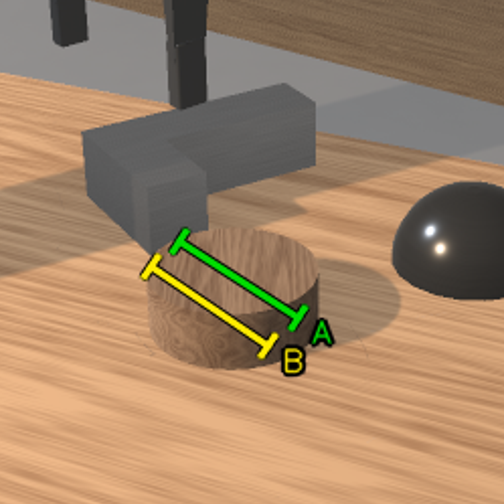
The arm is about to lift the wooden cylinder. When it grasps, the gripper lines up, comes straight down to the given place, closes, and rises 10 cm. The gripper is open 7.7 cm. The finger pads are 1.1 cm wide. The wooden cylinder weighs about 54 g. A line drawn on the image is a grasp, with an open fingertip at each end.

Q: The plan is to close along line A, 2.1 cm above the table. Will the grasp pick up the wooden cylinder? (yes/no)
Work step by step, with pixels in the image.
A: Open fingertips: (179, 241) and (298, 317)
Way in: clear.
The fingers overlap it by 0.4 cm from their tips.
Width at the pads: 6.7 cm
Once gripped, the pads press on it head-on.
Weight: about 54 g
Center of mass: (233, 296), 0.1 cm horizontally from the middle of where it's gripped
The pads can hold that.
Answer: yes
